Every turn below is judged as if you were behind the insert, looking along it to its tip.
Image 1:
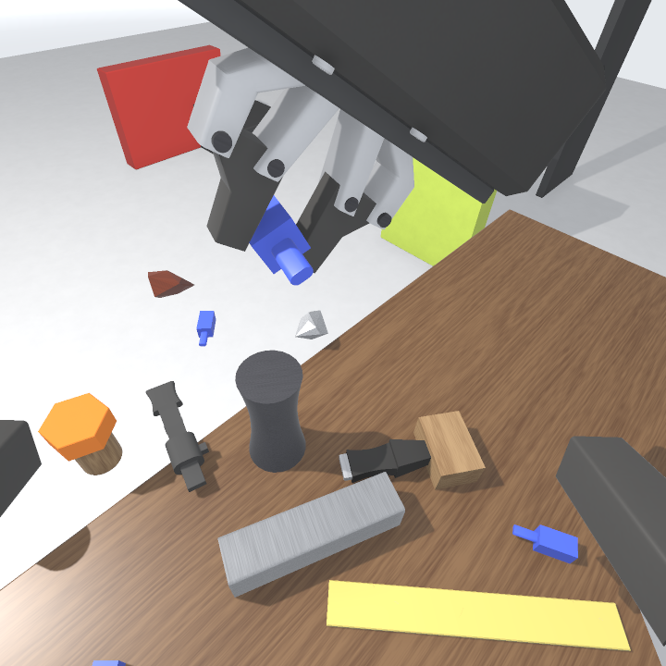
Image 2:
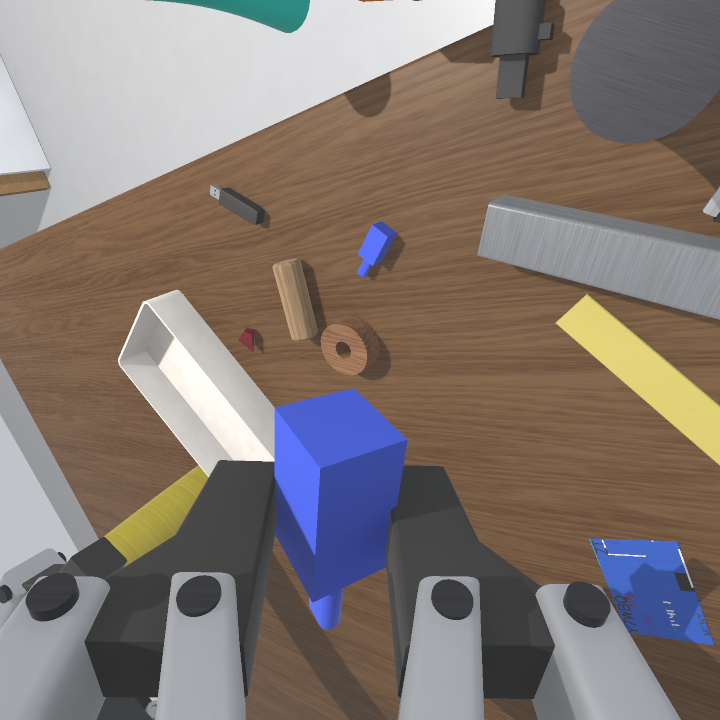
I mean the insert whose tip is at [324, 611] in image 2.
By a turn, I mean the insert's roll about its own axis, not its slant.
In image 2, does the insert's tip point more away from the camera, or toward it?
away
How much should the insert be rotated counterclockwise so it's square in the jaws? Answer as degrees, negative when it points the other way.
-30
